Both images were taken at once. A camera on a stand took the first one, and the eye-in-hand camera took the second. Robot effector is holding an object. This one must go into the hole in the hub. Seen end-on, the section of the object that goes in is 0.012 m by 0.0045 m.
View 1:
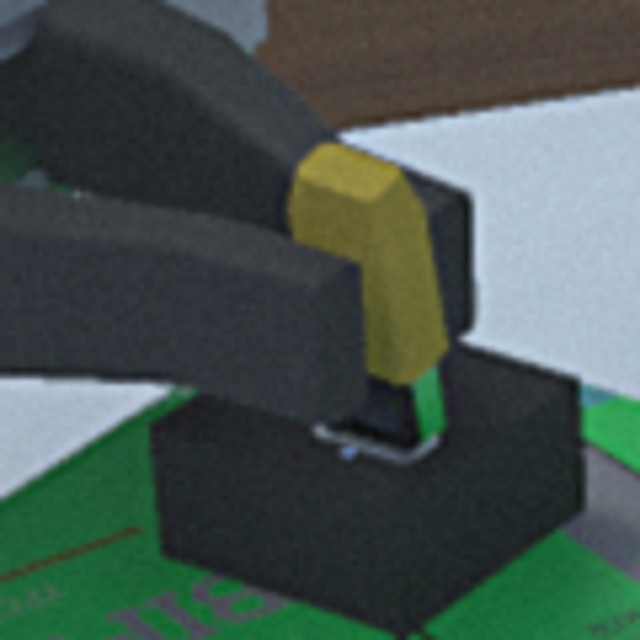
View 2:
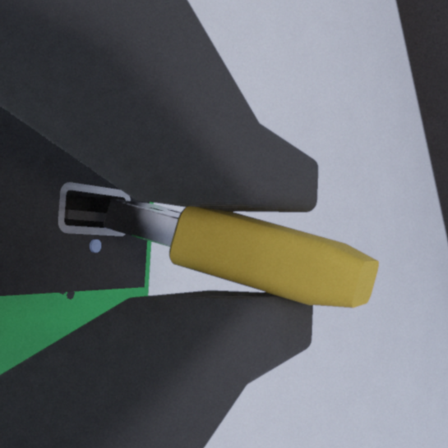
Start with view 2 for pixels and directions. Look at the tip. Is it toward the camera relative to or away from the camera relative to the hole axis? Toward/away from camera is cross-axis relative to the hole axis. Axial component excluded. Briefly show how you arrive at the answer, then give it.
View 2: tip at [129, 215], hole at [96, 210]
View 1: tip at [395, 420], hole at [376, 435]
Let g be the gap along the axis, d the offset away from view 2's camera, and s the offset downward in view 2
s ≈ 0.6 mm
In view 2 it looks 4.7 mm out along the axis: 0.76 g + 0.65 d = 4.7
In view 1 it looks 1.6 mm out along the axis: 0.88 g - 0.28 d - 0.39 s = 1.6
Solving: g = 3.2 mm, d = 3.5 mm
Final answer: Away

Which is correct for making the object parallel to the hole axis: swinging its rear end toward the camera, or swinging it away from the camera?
Toward

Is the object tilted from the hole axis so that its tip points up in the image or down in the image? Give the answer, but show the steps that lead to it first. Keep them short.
Tip at [129, 215]
30 mm back along its center line: [305, 265]
If it were straight, that would be at [306, 217]
The difference has a component of 49.3 px down in the image
At about 6.74 px/mm, that's 49.3 / 6.74 = 7.3 mm
Its rear end leans asin(7.3 / 30) = 14° that way, so its tip points up in the image
Final answer: Up

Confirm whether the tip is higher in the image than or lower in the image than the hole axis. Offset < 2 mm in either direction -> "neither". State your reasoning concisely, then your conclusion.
Tip at [129, 215], hole at [96, 210]
Gap along the axis ≈ 3.2 mm
Pushed straight in, it lands at [112, 214]
Its miss has a component of 4.0 px down in the image
Scale that way ≈ 6.39 px/mm
Offset = 4.0 / 6.39 = 0.6 mm
Final answer: neither

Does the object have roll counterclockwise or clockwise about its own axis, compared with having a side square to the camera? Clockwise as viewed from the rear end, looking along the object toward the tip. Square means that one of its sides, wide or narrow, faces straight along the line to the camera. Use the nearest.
Counterclockwise
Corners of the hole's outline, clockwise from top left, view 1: [321, 431], [348, 413], [432, 439], [405, 457]
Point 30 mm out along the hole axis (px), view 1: [360, 214]
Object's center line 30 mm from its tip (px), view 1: [360, 234]
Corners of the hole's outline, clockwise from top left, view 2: [66, 189], [125, 197], [123, 229], [63, 225]
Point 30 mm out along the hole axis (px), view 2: [275, 212]
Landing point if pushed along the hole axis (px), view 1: [397, 444]
